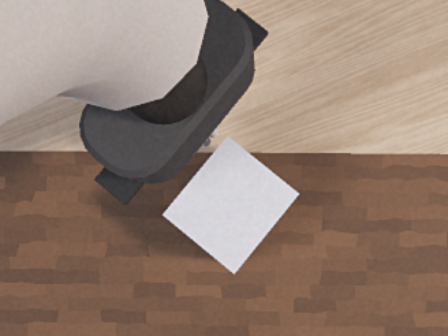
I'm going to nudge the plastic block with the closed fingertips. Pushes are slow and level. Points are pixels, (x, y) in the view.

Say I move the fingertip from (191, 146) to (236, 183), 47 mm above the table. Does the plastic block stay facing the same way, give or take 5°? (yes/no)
no
